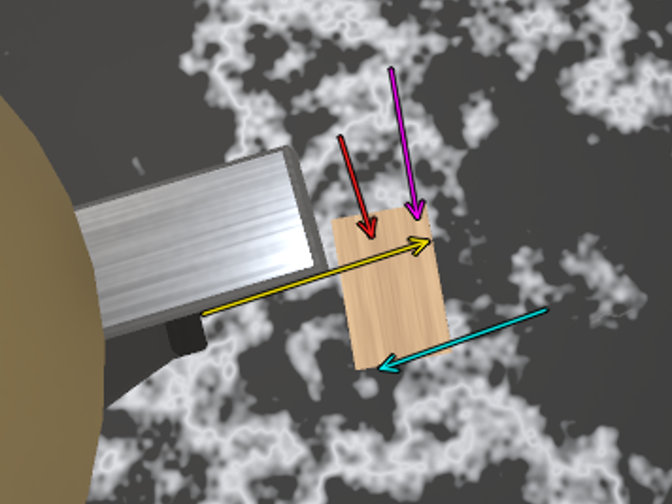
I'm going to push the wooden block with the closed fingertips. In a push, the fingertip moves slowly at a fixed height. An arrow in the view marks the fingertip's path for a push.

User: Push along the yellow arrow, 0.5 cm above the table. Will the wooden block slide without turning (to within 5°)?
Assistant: No.
